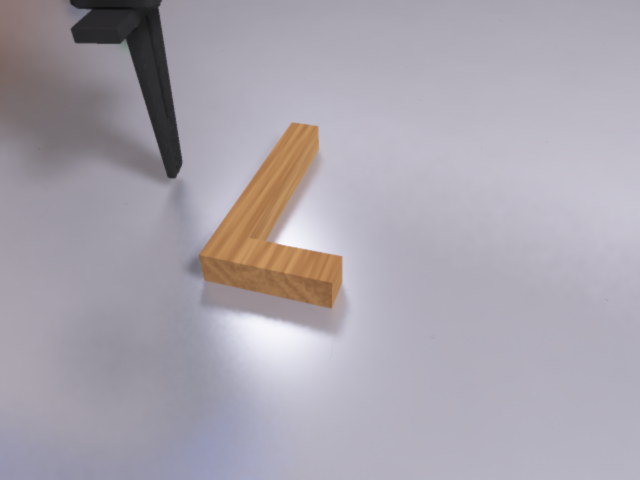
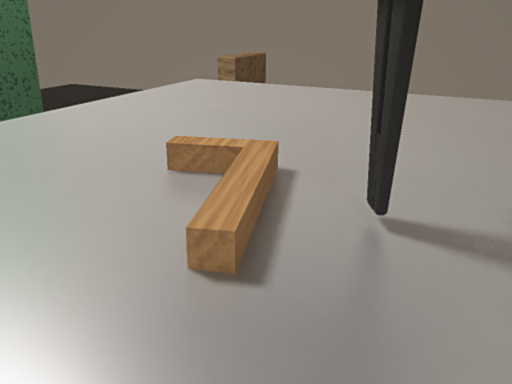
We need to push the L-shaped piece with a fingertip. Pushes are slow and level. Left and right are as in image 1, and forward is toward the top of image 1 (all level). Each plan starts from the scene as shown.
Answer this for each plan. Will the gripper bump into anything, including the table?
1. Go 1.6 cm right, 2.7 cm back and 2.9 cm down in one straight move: Yes
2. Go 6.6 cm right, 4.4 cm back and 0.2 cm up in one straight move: Yes
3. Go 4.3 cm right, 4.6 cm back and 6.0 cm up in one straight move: No
